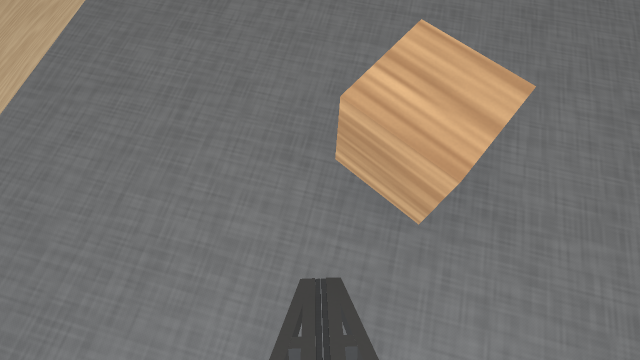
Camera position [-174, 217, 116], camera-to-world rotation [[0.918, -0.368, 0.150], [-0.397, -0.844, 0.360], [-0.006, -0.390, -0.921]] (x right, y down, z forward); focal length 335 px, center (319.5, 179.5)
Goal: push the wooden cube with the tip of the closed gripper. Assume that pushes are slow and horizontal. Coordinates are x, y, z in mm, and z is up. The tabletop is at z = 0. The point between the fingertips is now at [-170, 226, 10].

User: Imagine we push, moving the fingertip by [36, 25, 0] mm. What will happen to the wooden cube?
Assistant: It slides along with almost no turn.

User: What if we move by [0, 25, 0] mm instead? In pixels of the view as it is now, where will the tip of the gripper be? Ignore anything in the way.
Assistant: [290, 211]

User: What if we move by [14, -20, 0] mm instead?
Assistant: [391, 328]

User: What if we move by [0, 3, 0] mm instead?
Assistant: [316, 273]

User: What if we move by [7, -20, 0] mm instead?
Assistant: [372, 340]

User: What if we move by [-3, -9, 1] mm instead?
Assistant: [322, 316]
